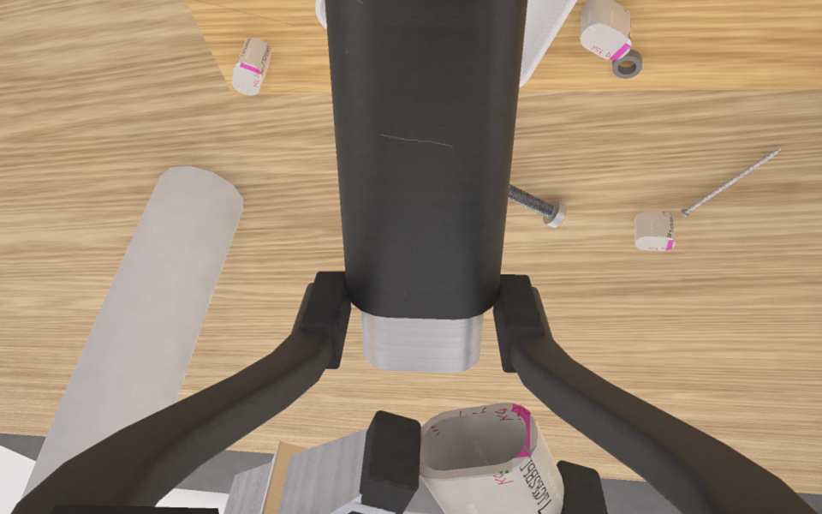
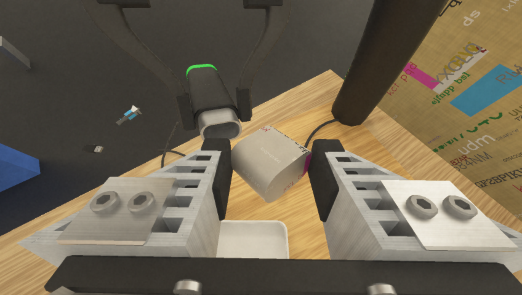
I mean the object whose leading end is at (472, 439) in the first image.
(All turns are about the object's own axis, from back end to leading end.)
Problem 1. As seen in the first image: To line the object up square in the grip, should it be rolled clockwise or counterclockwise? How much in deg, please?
4 degrees counterclockwise
